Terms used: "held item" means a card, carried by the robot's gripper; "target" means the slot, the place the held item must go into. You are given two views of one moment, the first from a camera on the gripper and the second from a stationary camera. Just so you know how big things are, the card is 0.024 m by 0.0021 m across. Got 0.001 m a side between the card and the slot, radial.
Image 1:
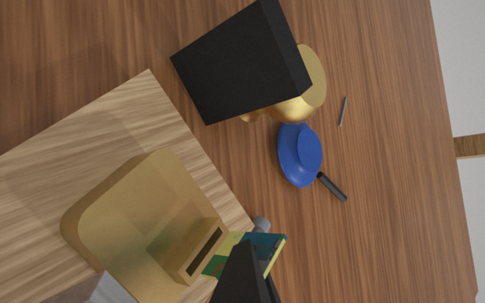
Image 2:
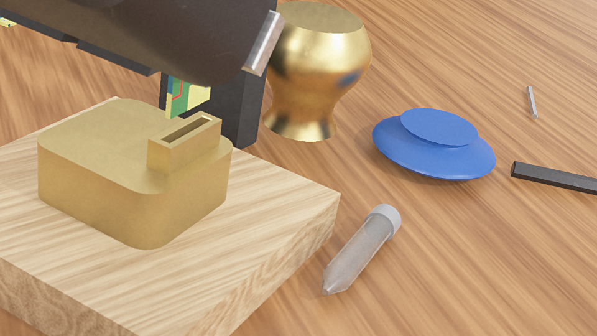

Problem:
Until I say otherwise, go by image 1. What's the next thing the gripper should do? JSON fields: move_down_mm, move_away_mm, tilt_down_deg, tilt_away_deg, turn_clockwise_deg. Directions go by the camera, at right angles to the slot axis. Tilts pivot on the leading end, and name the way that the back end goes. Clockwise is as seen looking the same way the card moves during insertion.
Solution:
{"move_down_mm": -0.3, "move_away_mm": 0.2, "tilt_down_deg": 0, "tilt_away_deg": 0, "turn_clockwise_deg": 0}
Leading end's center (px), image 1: (217,252)
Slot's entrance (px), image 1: (205,250)
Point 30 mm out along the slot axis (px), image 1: (253,256)
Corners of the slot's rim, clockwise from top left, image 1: (219,226), (223,232), (191,276), (185,270)
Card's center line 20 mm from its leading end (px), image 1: (249,257)
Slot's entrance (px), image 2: (186,128)
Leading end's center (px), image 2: (187,108)
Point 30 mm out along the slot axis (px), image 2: (193,54)
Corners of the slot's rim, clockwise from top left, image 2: (160,138), (202,115), (211,119), (169,143)
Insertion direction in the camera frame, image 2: [-0.16, 0.85, 0.50]
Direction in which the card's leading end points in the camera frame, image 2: [-0.16, 0.85, 0.50]
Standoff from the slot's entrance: 8.6 mm
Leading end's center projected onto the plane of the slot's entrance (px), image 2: (185,129)
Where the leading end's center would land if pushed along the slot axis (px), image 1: (205,250)
